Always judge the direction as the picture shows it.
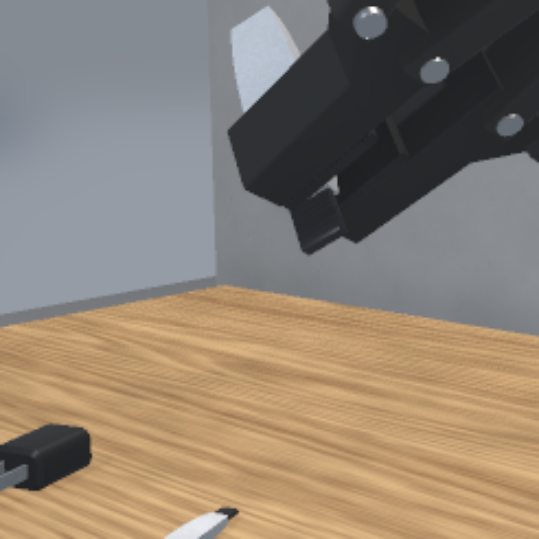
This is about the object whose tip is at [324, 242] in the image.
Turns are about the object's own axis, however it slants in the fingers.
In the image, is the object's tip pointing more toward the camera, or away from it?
Toward
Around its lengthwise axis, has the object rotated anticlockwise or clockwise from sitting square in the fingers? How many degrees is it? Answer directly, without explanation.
Clockwise, 11°
